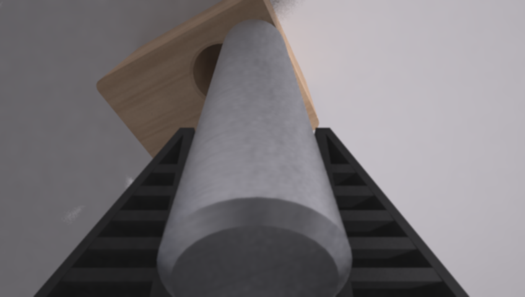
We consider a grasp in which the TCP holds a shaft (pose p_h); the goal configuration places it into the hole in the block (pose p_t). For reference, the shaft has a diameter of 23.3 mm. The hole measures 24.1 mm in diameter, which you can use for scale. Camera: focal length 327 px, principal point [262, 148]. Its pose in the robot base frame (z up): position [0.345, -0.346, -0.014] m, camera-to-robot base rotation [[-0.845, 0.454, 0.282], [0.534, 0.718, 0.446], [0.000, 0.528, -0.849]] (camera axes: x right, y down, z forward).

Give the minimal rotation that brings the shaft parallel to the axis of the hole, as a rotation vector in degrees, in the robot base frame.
[1, 1, 0]
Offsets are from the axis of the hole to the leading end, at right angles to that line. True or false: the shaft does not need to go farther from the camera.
False
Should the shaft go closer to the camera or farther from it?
Farther
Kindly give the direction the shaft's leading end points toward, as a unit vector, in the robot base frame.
[0.02, -0.01, -1.00]
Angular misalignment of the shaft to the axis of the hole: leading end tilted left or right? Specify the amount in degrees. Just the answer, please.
1° left
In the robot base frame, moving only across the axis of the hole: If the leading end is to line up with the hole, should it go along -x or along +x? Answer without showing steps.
+x
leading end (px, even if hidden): [254, 51]
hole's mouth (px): [223, 75]
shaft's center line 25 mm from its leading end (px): [254, 73]
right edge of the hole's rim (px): [254, 82]
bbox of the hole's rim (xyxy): [192, 44, 254, 104]
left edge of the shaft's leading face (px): [228, 45]
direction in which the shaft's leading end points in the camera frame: [-0.02, -0.53, 0.85]
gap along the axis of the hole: 0 mm
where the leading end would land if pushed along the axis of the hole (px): [254, 51]
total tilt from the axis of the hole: 1°
